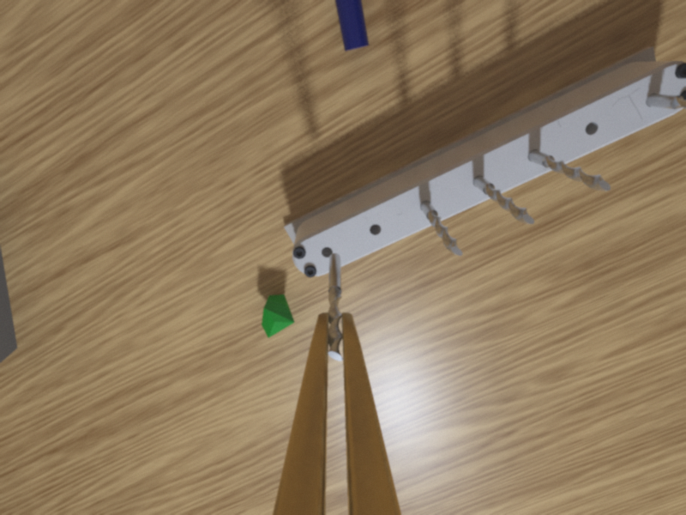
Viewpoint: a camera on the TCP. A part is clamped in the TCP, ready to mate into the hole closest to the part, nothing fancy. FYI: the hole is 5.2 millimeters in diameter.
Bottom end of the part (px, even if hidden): (334, 257)
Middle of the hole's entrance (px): (327, 252)
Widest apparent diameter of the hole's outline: 11 px
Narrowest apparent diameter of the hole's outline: 10 px
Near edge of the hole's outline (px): (327, 247)
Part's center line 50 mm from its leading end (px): (335, 320)
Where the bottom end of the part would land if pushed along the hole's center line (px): (334, 245)
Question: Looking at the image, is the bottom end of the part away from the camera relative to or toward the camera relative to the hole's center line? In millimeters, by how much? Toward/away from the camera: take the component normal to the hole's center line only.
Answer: Toward, 3.5 mm
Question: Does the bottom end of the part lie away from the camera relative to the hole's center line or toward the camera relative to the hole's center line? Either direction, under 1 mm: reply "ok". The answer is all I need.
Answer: Toward
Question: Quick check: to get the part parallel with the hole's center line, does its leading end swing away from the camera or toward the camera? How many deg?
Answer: 0°
